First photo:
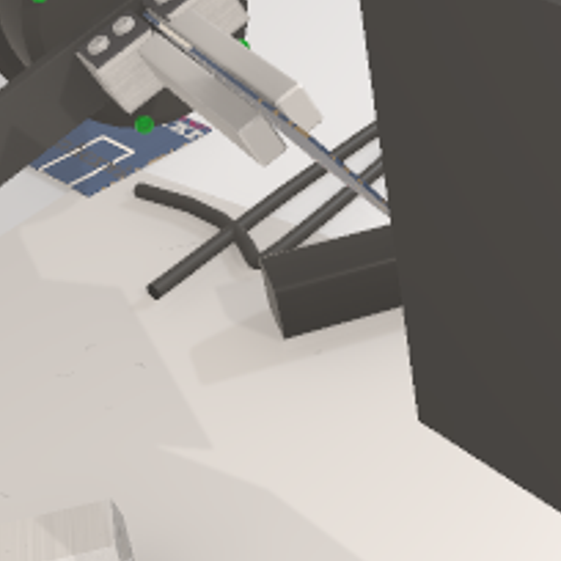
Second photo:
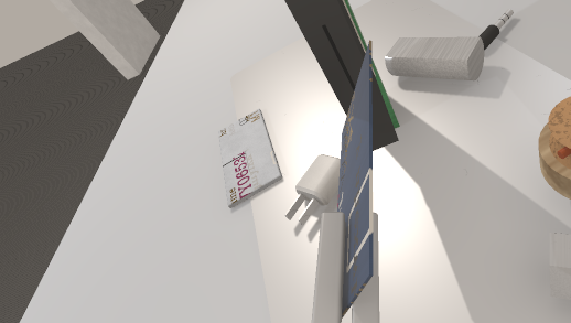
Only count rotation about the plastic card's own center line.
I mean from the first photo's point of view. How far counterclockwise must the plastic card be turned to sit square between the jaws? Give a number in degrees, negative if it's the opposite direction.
-13
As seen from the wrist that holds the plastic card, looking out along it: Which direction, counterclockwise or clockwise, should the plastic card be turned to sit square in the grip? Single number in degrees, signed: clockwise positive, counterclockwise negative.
-13
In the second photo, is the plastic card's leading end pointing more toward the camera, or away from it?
away
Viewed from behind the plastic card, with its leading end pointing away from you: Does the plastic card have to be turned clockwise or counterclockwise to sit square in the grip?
counterclockwise
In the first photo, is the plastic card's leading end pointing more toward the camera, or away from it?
toward
